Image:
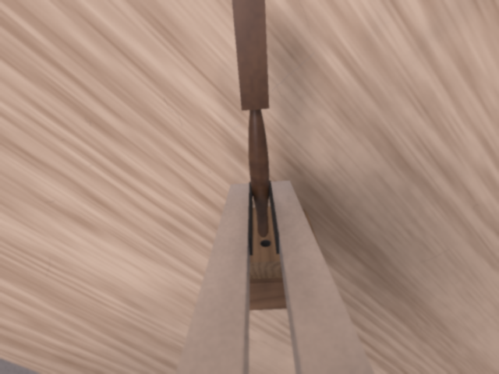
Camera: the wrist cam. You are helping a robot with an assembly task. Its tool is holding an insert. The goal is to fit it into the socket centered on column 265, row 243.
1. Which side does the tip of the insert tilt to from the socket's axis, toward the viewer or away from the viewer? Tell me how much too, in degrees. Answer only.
0 degrees
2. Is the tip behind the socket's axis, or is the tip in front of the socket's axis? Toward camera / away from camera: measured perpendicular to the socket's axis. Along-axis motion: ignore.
In front
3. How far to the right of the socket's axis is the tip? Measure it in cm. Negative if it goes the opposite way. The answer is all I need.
-0.07
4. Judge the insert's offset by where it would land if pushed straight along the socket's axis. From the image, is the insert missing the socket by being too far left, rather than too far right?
Yes
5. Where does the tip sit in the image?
(263, 235)
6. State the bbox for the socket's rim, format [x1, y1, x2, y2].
[260, 239, 270, 246]
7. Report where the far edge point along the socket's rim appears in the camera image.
(265, 239)
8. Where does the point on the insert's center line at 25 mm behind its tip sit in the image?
(259, 181)
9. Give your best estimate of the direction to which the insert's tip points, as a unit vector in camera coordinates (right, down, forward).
[0.08, 0.89, 0.45]
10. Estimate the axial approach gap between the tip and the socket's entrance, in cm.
1.04
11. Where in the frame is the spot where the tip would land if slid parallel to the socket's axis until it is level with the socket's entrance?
(264, 254)
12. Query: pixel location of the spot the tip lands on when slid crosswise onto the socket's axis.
(264, 224)
